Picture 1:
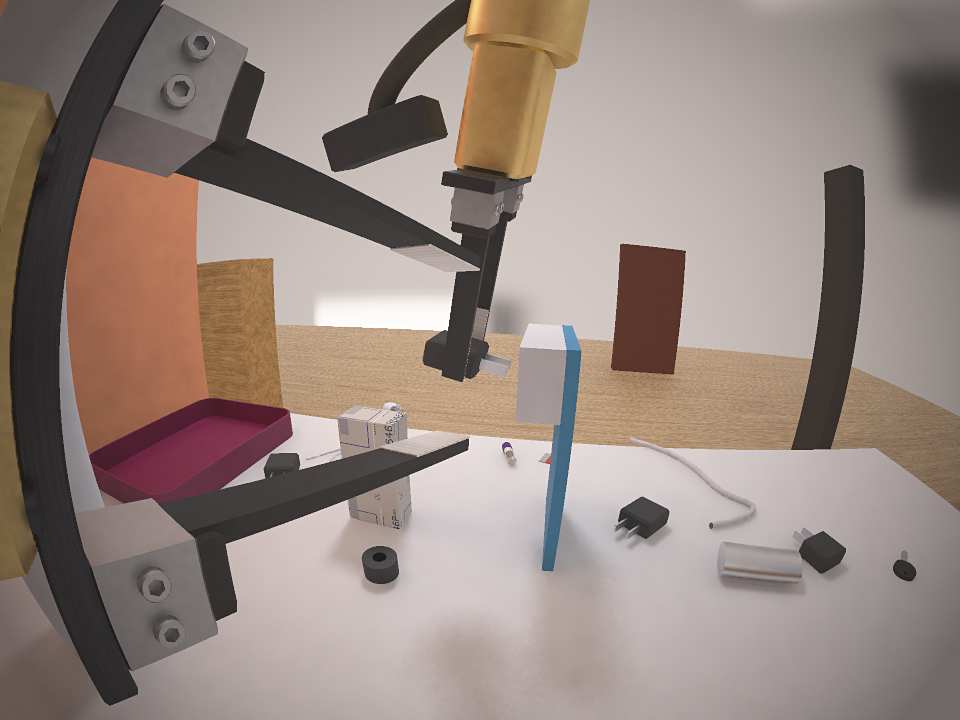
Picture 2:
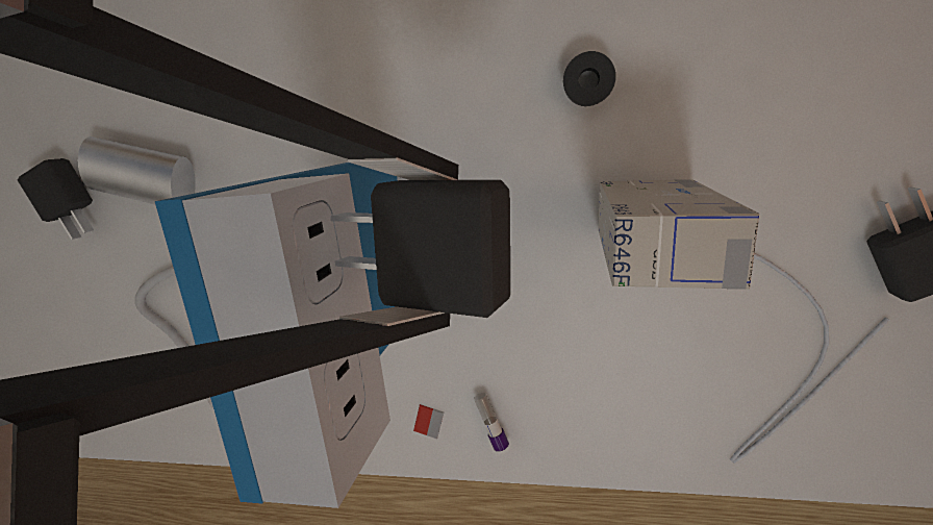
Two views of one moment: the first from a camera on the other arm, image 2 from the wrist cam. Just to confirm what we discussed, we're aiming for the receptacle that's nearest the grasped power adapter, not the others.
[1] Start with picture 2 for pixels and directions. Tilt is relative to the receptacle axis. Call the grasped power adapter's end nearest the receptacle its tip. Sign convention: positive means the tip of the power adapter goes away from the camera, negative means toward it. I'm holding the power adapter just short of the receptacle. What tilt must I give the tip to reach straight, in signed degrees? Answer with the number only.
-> -11

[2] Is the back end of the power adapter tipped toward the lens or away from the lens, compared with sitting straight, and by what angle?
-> Toward the lens, 11°

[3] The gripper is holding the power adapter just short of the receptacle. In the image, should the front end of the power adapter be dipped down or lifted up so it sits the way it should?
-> down

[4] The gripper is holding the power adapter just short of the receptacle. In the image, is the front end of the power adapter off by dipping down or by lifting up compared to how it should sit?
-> up

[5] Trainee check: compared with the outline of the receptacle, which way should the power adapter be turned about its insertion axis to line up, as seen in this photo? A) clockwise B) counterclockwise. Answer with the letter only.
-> B

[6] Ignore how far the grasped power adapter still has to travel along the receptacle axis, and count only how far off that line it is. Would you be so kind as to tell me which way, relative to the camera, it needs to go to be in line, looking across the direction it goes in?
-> Away from the camera

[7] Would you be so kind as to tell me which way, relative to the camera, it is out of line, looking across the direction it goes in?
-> Toward the camera

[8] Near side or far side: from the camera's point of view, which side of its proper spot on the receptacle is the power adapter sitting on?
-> Near side

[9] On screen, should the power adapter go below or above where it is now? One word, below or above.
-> below

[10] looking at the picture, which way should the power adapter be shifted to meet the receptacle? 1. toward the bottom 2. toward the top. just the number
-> 1

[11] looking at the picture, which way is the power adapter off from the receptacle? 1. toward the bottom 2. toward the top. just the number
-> 2

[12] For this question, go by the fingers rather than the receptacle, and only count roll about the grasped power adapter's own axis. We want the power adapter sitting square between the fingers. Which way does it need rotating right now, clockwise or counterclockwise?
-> It needs rotating clockwise, by 13°.

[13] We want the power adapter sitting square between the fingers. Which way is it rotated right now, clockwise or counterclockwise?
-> Right now it's rotated counterclockwise, by 13°.

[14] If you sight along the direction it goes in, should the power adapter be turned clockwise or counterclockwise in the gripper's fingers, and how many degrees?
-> Clockwise, 13 degrees
